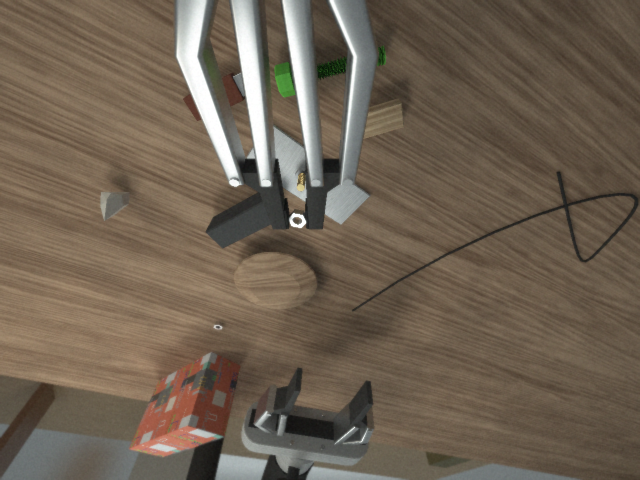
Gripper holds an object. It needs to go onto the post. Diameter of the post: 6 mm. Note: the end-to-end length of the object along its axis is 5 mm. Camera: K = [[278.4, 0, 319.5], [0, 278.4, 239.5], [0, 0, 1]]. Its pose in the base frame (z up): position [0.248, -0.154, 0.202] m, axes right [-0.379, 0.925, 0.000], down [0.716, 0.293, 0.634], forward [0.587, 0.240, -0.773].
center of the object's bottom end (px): [298, 215]
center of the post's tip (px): [300, 187]
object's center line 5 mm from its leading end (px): [297, 220]
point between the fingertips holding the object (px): [298, 222]
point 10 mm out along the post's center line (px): [300, 195]
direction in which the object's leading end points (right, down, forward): [0.12, -0.64, 0.76]
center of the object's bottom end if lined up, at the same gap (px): [297, 214]
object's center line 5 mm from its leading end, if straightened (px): [298, 220]
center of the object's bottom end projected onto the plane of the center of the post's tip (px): [301, 188]

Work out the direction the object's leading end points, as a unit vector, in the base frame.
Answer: [-0.06, 0.10, -0.99]

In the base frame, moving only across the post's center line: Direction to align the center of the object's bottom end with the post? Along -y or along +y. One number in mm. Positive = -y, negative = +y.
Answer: 1

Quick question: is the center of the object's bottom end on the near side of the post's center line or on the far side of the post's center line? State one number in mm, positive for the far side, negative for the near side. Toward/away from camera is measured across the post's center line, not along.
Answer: 1

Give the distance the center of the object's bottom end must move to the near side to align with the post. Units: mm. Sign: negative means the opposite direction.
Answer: 1

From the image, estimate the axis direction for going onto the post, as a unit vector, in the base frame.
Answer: [0.00, 0.00, -1.00]

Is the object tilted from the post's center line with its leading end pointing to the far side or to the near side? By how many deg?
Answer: Hard to tell from this view: probably between 28° to the near side and 5° to the far side. I'd look again from closer, or from another side.

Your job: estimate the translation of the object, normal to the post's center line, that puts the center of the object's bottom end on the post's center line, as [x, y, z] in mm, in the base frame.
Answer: [-0.6, -0.8, 0.0]
